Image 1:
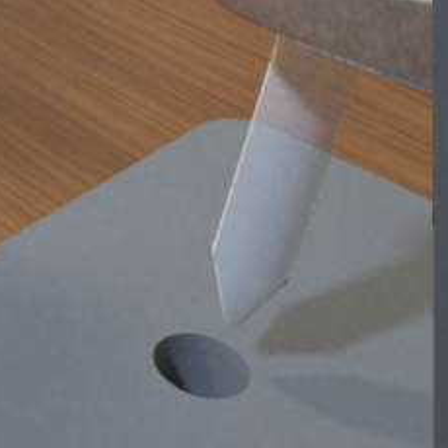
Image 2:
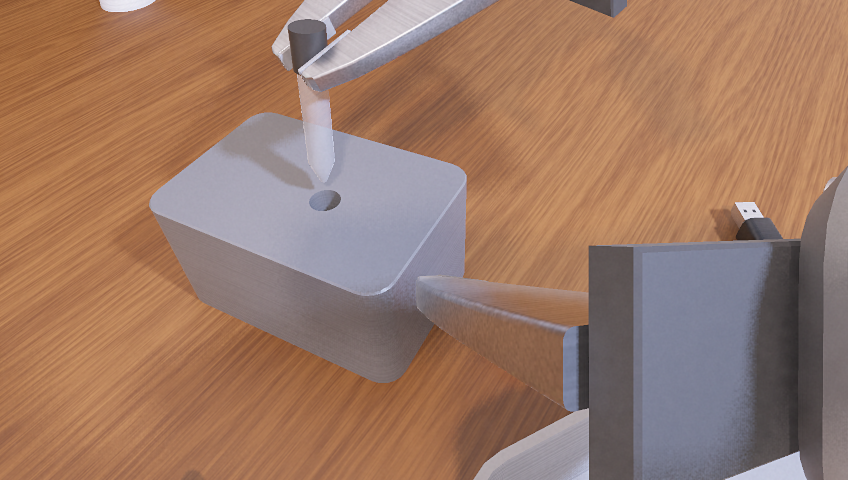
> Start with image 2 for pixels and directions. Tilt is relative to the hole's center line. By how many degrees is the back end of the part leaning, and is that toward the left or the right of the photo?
5°, toward the right.
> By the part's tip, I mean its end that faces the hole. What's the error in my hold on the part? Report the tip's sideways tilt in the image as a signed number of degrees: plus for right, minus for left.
-5°
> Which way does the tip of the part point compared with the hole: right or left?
Left
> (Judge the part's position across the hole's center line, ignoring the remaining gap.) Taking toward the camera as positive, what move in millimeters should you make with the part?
1.9 mm
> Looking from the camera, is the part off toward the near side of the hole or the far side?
Far side
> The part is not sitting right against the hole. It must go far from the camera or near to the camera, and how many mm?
Near to the camera, by 1.9 mm.
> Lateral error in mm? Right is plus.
1.0 mm
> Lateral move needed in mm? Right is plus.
-1.0 mm
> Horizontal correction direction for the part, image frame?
left
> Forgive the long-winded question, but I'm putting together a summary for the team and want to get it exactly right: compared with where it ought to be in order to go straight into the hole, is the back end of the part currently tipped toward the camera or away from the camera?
Away
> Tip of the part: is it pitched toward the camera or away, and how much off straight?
Toward, 2°
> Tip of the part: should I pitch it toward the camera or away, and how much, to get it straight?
Away, 2°
